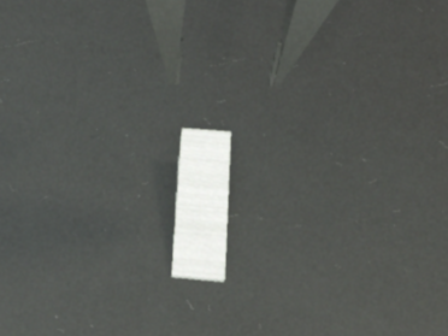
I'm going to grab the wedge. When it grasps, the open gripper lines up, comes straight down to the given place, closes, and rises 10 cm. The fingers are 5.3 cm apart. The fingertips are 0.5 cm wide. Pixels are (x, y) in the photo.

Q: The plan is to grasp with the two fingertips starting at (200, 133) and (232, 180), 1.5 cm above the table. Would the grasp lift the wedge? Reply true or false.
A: false
